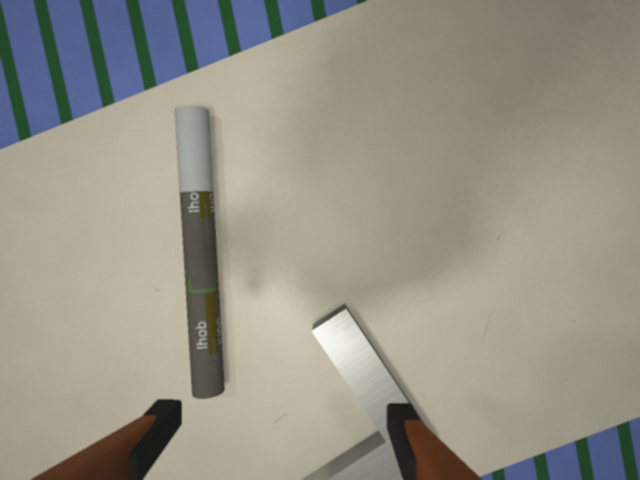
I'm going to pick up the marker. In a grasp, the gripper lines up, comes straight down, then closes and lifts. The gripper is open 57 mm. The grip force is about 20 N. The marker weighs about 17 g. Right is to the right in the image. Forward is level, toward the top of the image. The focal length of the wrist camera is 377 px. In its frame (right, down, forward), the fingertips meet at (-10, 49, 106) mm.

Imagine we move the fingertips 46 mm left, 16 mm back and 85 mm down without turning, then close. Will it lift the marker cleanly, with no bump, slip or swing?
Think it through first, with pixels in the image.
Open fingertips: (154, 359) and (266, 361)
Their height above the table: 6 mm
Way in: clear.
The fingers overlap it by 10 mm from their tips.
Width at the pads: 15 mm
Once gripped, the pads press on it head-on.
Weight: about 17 g
Center of mass: (200, 252), 55 mm horizontally from the middle of where it's gripped
The pads can hold that.
Answer: Yes.
